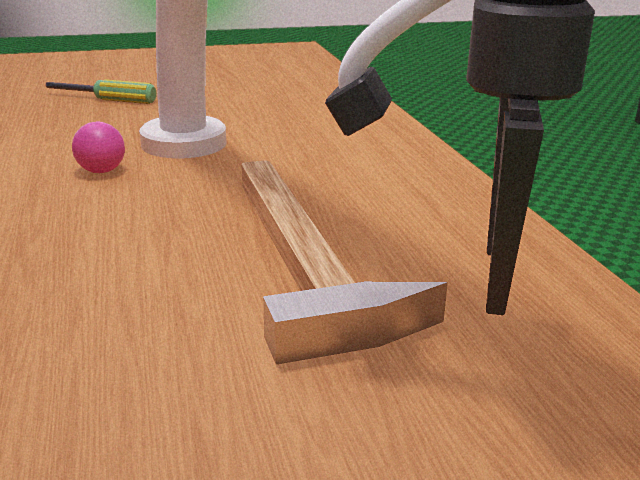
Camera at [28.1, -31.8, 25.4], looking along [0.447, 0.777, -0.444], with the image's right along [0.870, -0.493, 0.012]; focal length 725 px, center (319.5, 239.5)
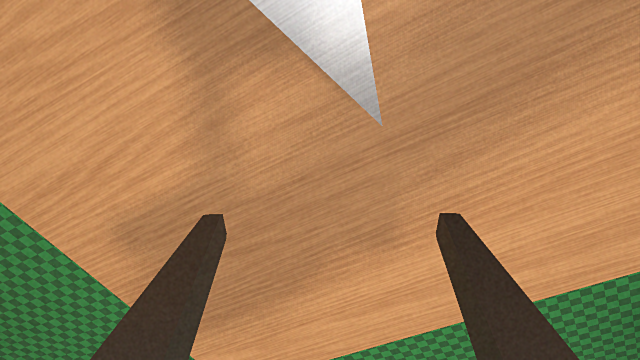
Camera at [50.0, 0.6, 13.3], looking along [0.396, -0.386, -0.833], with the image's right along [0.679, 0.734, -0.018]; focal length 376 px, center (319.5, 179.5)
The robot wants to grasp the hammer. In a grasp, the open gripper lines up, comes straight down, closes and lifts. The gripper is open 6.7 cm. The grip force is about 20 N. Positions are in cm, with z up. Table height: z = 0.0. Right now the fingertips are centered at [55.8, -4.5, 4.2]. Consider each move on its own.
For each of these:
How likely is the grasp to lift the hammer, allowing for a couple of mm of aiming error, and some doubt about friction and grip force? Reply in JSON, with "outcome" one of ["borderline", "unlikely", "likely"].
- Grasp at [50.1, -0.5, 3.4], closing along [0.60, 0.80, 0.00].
{"outcome": "unlikely"}
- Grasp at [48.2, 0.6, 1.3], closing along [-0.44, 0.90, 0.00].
{"outcome": "borderline"}
